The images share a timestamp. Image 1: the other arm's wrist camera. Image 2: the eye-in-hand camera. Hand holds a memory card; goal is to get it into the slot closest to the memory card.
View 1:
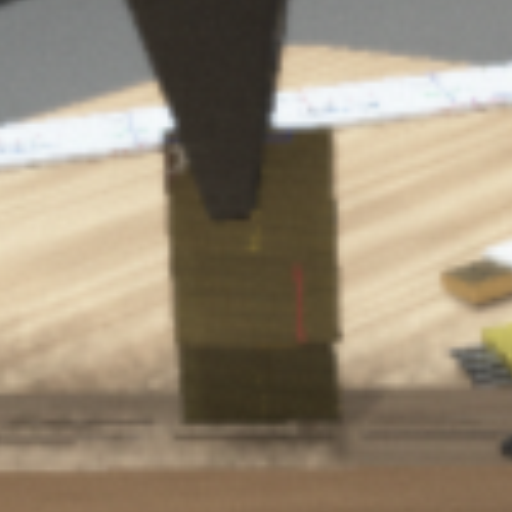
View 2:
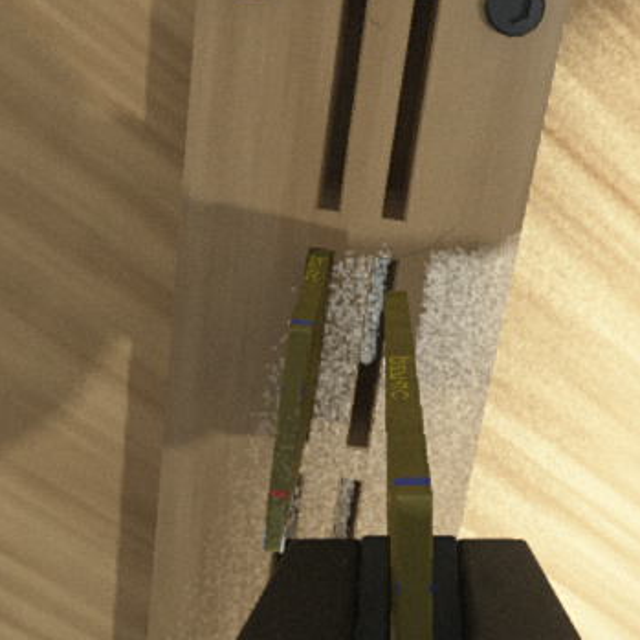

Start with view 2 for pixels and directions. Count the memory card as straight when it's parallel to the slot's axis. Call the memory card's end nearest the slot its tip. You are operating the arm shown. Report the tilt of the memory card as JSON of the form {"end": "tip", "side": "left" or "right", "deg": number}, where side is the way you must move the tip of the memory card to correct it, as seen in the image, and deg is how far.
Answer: {"end": "tip", "side": "right", "deg": 2}
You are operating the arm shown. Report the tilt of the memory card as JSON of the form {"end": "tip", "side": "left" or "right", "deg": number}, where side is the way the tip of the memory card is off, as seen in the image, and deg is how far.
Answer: {"end": "tip", "side": "left", "deg": 2}
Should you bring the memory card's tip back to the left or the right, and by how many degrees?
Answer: The right, 2°
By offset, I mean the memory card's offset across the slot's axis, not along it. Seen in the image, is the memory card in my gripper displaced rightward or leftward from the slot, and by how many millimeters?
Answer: Rightward, 3.0 mm
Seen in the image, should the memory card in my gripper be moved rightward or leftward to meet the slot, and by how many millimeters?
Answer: Leftward, 3.0 mm
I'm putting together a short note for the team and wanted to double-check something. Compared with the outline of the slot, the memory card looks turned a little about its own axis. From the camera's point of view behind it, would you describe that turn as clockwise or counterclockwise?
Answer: Counterclockwise
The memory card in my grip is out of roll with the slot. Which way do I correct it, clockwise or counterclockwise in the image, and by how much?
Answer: Clockwise, by 9°.
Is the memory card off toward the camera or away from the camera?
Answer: toward the camera
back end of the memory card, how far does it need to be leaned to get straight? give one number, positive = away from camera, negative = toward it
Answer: +2°
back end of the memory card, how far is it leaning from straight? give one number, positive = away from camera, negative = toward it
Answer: -2°
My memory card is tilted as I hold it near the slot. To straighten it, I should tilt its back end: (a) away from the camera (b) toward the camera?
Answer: a
